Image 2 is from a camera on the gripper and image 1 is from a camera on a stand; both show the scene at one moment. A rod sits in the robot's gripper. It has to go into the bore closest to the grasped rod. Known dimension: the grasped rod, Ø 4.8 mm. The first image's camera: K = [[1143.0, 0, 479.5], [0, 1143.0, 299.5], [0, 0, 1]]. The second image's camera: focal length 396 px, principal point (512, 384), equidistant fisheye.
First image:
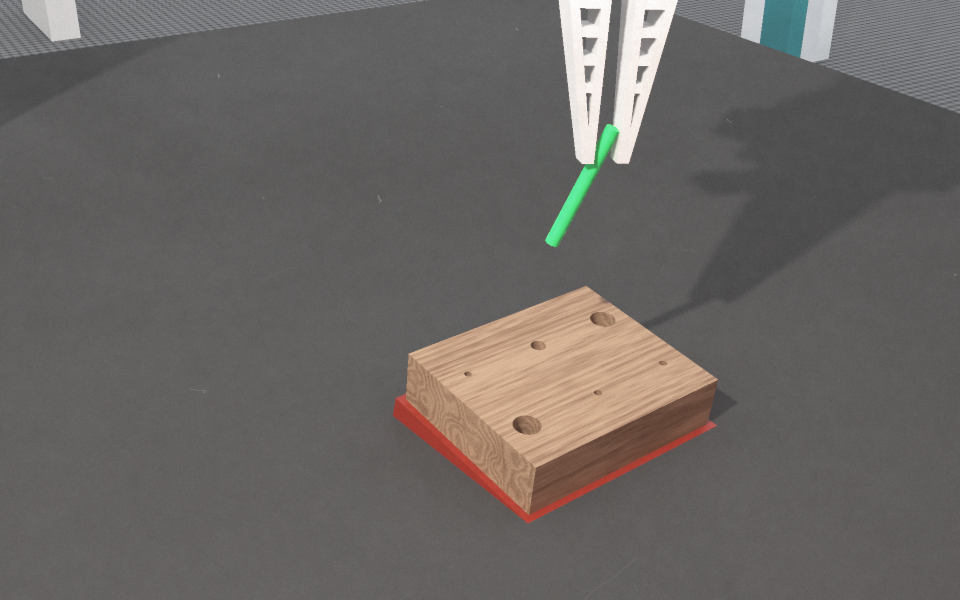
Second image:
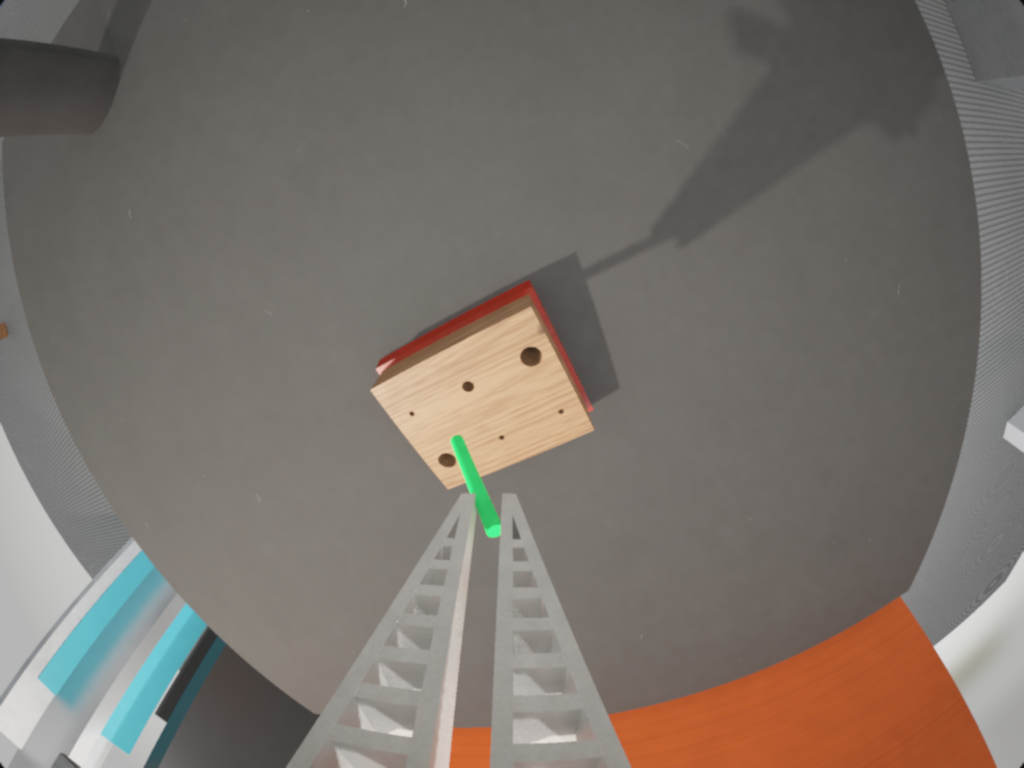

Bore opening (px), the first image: (538, 345)
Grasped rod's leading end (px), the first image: (552, 242)
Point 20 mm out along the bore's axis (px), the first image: (544, 298)
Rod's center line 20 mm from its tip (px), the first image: (578, 192)
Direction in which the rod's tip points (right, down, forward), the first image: [-0.41, 0.79, 0.46]
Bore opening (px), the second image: (468, 386)
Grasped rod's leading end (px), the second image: (457, 440)
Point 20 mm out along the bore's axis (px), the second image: (463, 410)
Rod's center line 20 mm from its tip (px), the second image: (471, 475)
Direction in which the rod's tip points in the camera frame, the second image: [-0.34, -0.44, 0.83]
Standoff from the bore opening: 42 mm
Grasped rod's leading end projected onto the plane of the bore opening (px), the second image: (468, 384)
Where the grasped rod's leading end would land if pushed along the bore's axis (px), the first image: (538, 343)
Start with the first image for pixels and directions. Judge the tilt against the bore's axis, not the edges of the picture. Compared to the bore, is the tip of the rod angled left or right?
Left.
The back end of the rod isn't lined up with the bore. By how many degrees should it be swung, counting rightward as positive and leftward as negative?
-19°
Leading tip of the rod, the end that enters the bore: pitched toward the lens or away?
Toward the lens
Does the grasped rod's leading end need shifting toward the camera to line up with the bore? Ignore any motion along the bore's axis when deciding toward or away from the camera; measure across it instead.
Yes
